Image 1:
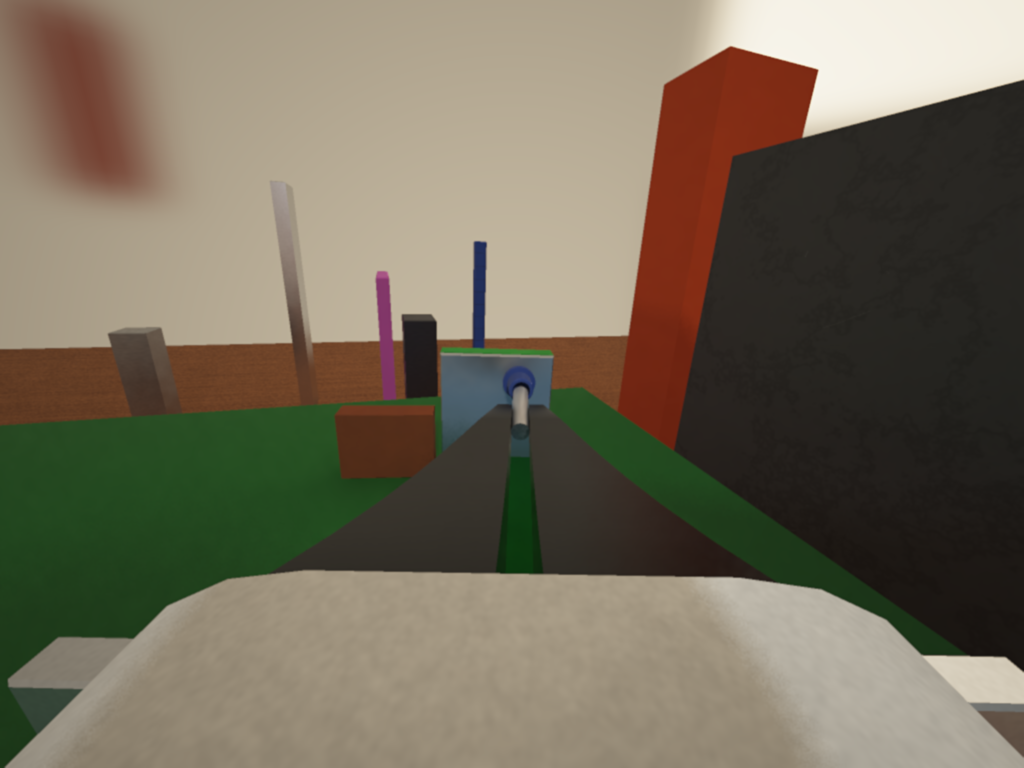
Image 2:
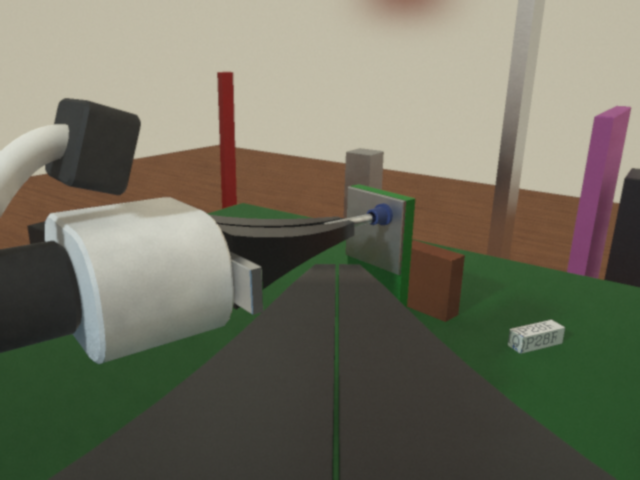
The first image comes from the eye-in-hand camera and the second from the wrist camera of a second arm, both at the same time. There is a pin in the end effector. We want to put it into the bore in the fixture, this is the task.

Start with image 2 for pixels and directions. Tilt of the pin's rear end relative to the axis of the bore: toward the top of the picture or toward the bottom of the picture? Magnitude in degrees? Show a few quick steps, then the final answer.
Tip at [369, 218]
10 mm back along its center line: [357, 221]
If it were straight, that would be at [358, 221]
The difference has a component of 0.5 px toward the top of the picture
At about 1.61 px/mm, that's 0.5 / 1.61 = 0.3 mm
Its rear end leans asin(0.3 / 10) = 2° that way, so its tip points toward the bottom of the picture
So: 2 deg up
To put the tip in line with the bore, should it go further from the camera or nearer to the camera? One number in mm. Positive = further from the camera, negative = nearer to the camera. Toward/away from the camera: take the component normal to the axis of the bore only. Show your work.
Image 2: tip at [369, 218], bore at [371, 217]
Image 1: tip at [520, 393], bore at [521, 390]
Let g be the gap along the axis, d the offset away from image 2's camera, and s the offset downward in image 2
s ≈ 0.3 mm
In image 2 it looks 1.8 mm out along the axis: 0.7 g + 0.72 d = 1.8
In image 1 it looks -0.6 mm across the axis (right is positive): -0.99 d + 0.11 s = -0.6
Solving: g = 1.9 mm, d = 0.6 mm
So: -0.6
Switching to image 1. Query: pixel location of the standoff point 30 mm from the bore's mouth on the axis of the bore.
[529, 420]
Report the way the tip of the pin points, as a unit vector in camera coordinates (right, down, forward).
[0.02, -0.32, 0.95]
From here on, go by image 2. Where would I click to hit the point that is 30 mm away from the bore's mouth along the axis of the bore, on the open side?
[337, 226]
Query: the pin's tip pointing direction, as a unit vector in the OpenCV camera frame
[0.79, -0.18, 0.59]
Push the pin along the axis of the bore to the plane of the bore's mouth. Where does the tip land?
[371, 218]
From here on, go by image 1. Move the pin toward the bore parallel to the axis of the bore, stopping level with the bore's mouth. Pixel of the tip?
[520, 391]
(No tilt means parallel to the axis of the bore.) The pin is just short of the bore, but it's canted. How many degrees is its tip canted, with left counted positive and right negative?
-5°
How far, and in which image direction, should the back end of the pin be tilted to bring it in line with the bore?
5° to the right
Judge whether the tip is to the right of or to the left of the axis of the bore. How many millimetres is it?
0.6 mm left
